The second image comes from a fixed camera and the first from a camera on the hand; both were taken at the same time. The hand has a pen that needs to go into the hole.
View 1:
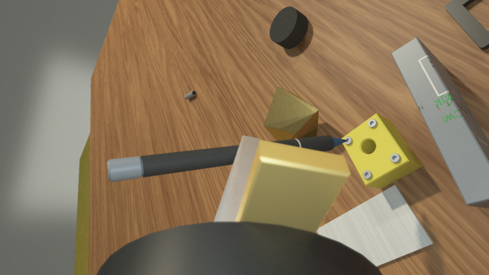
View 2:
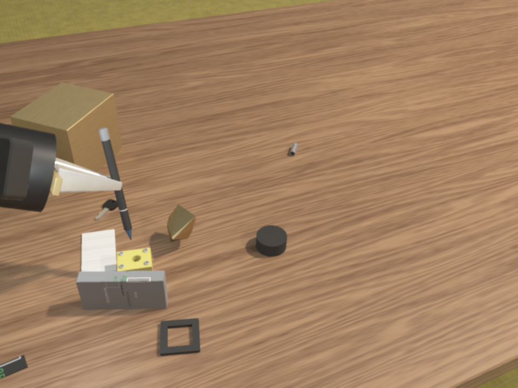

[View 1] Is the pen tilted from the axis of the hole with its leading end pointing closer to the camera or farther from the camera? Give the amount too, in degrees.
closer, 8 degrees

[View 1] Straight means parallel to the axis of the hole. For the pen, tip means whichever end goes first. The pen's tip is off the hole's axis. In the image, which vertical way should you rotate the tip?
Down

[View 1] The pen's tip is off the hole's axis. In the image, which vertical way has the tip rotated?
Up
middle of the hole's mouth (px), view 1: (367, 146)
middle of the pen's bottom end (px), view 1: (346, 140)
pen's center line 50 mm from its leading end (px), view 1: (278, 149)
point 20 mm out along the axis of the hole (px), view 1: (352, 141)
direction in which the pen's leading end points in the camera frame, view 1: [0.89, -0.08, 0.45]
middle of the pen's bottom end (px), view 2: (131, 240)
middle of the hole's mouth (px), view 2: (136, 258)
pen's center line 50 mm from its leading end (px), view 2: (120, 200)
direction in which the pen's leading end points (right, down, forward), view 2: [0.14, 0.92, 0.36]
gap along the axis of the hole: 30.7 mm
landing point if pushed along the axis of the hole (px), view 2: (134, 258)
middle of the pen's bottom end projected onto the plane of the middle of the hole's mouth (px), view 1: (370, 148)

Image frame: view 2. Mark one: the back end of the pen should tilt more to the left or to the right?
right

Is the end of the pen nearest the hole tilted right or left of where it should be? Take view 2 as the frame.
right
